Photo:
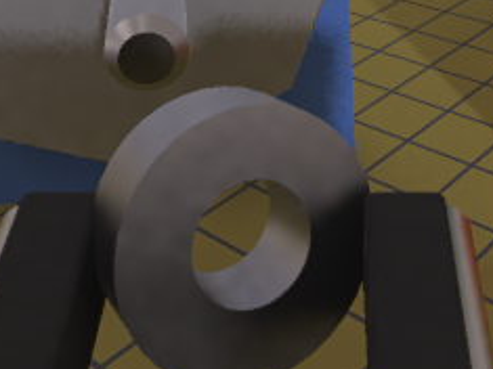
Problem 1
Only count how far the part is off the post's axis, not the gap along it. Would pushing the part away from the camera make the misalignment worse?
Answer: Yes

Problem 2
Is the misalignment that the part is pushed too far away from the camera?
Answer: Yes

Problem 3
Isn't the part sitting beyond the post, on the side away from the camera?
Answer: Yes

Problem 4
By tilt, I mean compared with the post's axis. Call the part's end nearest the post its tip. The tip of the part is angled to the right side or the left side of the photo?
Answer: It is angled to the left side.

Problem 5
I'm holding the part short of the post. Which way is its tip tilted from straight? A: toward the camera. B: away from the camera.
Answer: B

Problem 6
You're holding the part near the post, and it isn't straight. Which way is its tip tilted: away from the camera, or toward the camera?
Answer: away

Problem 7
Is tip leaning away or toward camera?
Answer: away

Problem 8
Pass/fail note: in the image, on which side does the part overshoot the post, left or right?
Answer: Right

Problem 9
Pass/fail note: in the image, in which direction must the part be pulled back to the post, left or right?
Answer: Left

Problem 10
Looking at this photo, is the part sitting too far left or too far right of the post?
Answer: It's sitting too far right.
